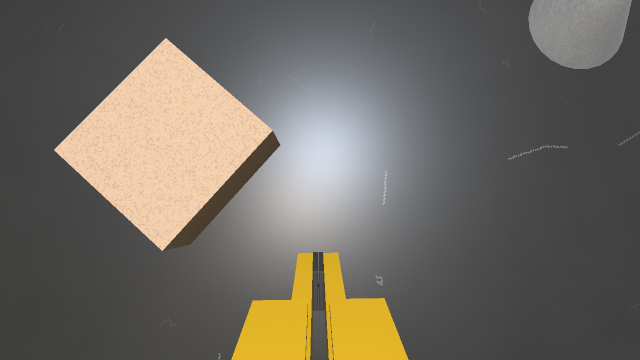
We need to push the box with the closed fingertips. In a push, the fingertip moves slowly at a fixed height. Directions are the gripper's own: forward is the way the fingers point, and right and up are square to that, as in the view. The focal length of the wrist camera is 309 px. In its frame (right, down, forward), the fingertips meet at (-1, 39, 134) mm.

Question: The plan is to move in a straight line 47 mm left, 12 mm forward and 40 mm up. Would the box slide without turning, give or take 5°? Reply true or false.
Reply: true
